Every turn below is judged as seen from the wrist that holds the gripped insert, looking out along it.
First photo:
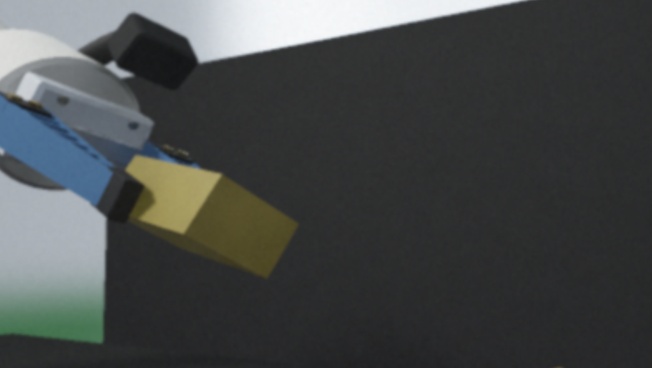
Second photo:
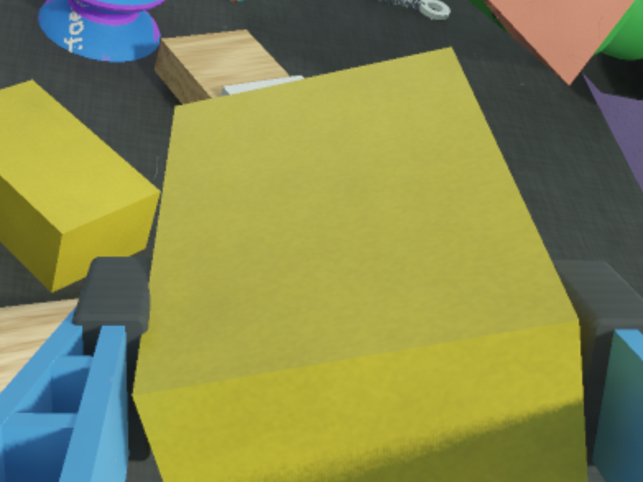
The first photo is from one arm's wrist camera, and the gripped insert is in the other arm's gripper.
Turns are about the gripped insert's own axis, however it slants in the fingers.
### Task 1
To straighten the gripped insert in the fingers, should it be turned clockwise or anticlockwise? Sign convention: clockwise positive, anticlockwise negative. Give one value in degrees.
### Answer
13.8

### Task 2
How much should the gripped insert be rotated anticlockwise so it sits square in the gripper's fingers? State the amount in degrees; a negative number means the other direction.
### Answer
-13.8
